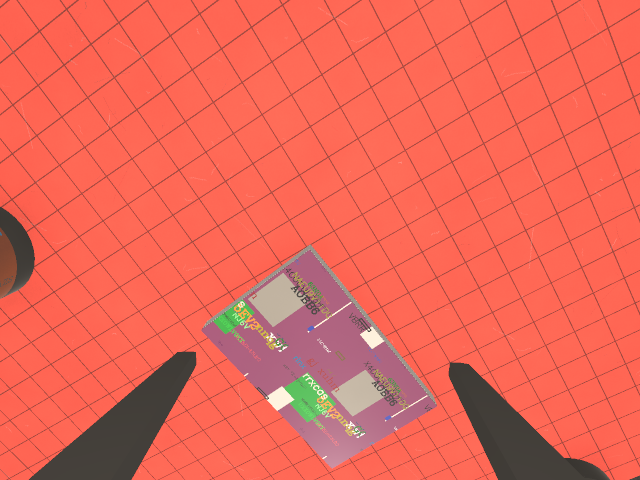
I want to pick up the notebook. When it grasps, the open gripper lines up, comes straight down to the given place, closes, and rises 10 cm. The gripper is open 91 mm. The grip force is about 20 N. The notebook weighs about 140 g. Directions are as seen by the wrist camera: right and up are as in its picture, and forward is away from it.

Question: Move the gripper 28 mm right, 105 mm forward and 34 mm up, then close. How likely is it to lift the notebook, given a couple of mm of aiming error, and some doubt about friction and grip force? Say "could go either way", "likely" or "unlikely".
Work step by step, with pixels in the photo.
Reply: Open fingertips: (294, 253) and (434, 258)
Their height above the table: 7 mm
Way in: clear.
The fingers overlap it by 6 mm from their tips.
They only catch its edge, so the first finger pushes it aside.
Answer: unlikely
